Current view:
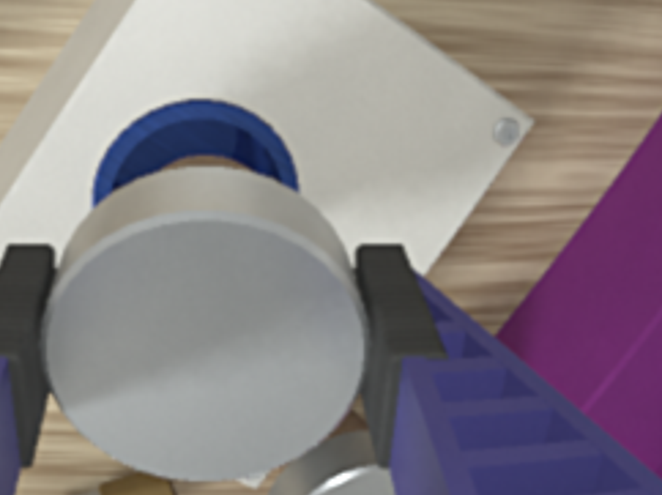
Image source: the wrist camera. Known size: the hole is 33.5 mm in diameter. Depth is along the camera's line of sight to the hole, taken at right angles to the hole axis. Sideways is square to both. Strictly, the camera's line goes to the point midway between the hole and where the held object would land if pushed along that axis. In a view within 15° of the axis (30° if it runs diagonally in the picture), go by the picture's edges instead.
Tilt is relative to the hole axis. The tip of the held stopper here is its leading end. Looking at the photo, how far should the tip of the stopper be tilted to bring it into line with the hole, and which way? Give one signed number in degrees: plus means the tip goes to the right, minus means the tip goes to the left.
-10°
